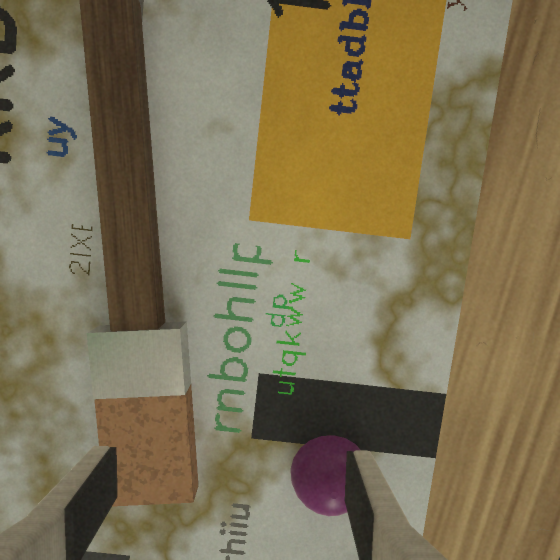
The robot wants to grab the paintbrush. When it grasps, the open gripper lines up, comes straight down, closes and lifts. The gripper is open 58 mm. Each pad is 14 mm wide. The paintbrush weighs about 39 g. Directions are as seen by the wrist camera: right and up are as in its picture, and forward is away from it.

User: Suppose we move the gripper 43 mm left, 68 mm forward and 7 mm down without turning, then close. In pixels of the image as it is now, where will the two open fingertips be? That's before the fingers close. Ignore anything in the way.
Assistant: [70, 418] and [214, 421]

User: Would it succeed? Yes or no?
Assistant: Yes

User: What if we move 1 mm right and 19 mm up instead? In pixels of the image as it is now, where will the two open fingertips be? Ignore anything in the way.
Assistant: [121, 396] and [349, 401]

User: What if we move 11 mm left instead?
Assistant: [74, 471] and [302, 475]

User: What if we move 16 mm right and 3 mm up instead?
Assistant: [178, 460] and [406, 464]
